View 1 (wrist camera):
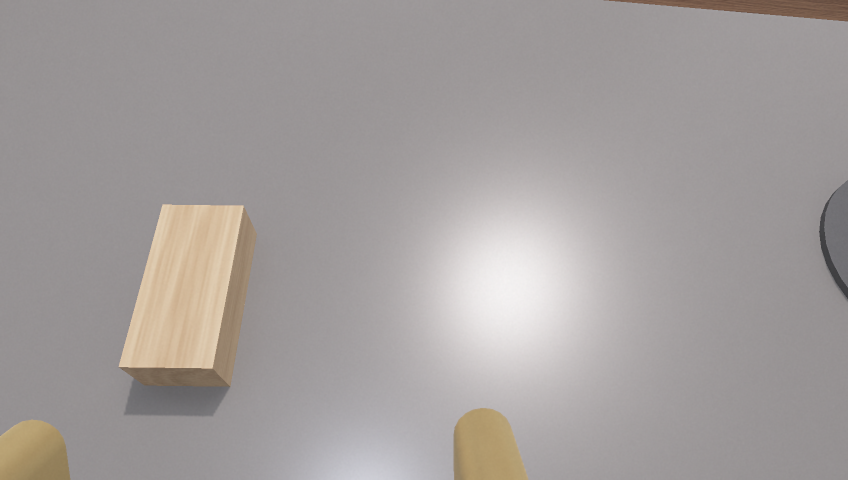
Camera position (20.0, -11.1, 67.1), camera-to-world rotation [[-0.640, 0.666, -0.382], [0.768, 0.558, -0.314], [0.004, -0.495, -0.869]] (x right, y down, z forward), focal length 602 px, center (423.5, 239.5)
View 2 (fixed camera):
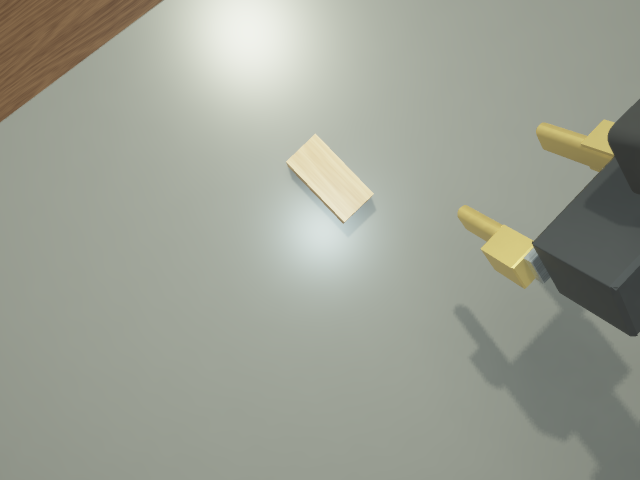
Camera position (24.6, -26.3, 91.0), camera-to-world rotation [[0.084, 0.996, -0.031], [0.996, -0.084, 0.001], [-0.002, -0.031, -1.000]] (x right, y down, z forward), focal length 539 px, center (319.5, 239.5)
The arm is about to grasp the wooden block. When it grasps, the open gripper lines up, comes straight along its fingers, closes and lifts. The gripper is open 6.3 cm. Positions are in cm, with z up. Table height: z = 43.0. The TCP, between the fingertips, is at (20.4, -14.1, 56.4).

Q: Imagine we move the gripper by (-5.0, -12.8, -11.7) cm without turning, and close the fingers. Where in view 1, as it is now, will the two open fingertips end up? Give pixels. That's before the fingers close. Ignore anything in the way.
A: (137, 221) and (283, 218)

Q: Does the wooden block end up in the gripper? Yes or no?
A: Yes

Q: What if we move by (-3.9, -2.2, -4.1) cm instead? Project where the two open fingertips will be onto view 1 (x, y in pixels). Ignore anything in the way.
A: (232, 321) and (472, 316)

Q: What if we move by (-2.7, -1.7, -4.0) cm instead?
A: (209, 365) and (459, 359)
